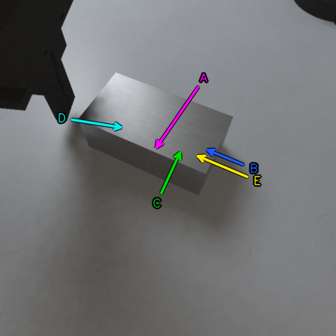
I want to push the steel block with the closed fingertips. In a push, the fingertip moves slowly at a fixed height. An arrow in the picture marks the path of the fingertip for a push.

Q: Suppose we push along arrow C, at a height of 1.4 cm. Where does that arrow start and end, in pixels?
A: From [161, 193] to [180, 152]

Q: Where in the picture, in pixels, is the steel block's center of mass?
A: [156, 132]

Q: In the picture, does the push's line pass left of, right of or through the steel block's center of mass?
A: Right of it

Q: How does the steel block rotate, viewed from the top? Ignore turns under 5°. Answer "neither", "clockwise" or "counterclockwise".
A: counterclockwise
